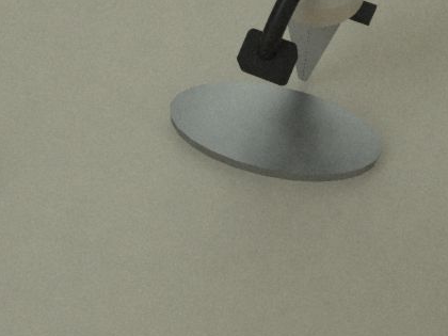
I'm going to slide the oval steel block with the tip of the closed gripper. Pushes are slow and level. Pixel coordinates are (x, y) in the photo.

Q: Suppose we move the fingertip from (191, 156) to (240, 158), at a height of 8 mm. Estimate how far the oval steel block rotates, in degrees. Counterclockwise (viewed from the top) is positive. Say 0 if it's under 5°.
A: 0
